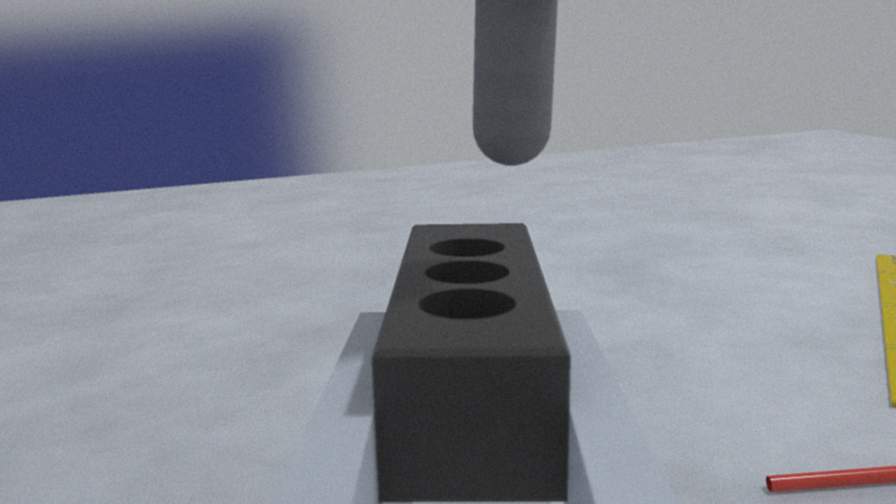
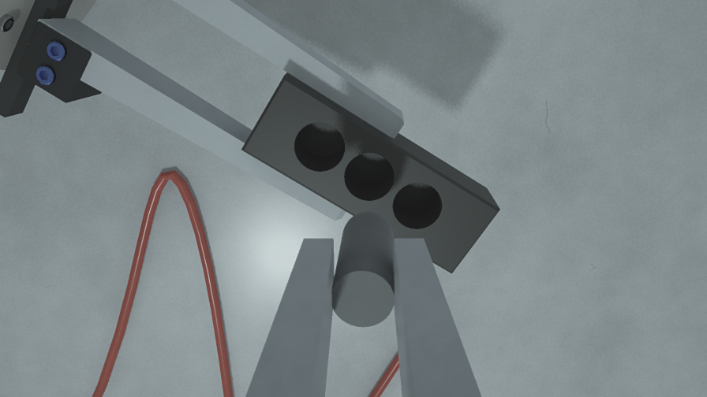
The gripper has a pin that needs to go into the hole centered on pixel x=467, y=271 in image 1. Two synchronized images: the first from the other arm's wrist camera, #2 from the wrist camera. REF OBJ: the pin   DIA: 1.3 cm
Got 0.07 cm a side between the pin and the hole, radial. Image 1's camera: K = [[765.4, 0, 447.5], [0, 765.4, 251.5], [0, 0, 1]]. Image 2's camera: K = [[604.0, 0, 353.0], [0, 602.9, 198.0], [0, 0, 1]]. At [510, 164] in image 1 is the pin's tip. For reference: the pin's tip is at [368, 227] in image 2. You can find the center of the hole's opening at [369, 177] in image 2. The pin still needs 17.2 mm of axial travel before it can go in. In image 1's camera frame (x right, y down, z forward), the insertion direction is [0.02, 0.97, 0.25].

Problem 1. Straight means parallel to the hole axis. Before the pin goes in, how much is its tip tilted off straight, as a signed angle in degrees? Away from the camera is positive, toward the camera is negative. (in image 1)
+2°
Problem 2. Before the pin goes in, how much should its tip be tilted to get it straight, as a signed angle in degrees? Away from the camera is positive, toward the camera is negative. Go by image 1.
-2°
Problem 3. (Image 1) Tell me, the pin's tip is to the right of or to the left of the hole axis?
right
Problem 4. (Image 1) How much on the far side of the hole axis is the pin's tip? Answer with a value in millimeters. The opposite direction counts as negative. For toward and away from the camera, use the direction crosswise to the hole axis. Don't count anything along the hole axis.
+4.6
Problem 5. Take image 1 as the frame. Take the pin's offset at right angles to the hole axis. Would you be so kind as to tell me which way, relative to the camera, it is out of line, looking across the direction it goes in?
Away from the camera
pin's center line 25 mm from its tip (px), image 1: [516, 7]
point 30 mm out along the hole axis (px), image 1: [464, 88]
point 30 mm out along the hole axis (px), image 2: [370, 213]
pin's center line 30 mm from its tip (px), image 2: [364, 279]
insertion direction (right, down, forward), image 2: [0.02, -0.32, 0.95]
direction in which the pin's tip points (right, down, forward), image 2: [0.06, -0.34, 0.94]
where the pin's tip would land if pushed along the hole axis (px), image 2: [368, 205]
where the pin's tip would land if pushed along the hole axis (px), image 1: [510, 264]
